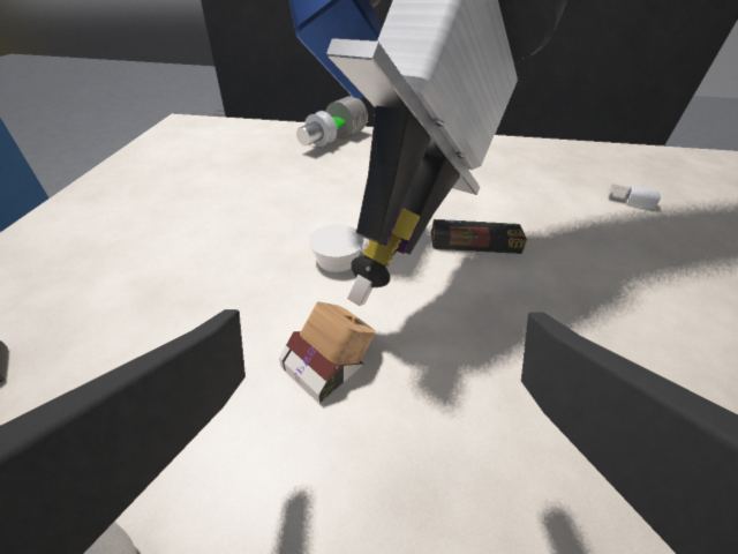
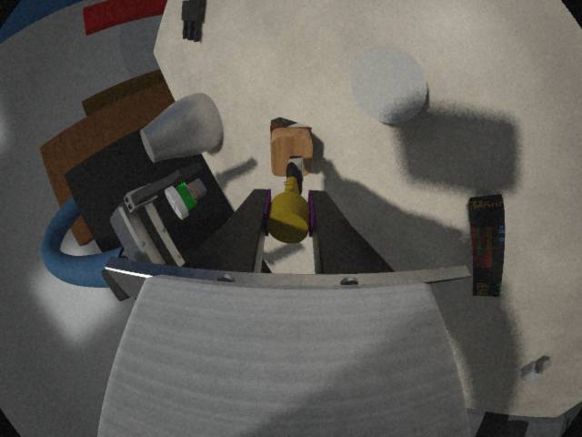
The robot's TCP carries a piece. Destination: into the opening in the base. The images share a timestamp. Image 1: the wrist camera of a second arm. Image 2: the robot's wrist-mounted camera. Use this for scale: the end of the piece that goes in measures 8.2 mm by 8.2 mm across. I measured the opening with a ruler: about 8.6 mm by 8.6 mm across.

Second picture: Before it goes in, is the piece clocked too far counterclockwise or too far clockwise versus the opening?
counterclockwise
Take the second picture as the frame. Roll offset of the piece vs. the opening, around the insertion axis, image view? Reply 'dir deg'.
ccw 14
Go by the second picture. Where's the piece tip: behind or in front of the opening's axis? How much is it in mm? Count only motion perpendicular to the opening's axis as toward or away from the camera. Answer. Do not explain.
4.0 mm in front
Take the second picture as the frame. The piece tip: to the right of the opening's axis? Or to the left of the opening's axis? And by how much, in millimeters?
0.0 mm
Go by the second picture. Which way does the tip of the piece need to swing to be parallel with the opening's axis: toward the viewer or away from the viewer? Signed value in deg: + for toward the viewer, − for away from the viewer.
1
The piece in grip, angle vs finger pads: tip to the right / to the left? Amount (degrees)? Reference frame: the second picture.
5° right
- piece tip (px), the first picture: (356, 301)
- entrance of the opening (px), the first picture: (354, 320)
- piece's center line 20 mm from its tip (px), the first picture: (372, 266)
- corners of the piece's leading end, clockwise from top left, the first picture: (346, 298), (352, 297), (365, 304), (359, 306)
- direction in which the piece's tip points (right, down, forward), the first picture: [-0.42, 0.88, 0.22]
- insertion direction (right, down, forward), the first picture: [-0.49, 0.87, 0.10]
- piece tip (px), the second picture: (296, 163)
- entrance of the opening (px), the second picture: (296, 162)
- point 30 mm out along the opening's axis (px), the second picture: (299, 190)
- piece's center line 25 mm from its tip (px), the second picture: (293, 189)
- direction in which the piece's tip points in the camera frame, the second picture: [0.10, -0.72, 0.69]
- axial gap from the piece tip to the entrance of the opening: 8.6 mm
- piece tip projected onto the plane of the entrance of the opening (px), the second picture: (296, 156)
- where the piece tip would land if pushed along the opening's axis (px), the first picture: (347, 316)
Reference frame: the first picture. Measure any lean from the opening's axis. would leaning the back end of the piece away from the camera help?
yes
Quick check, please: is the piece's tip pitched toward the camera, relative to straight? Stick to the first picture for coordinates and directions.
No
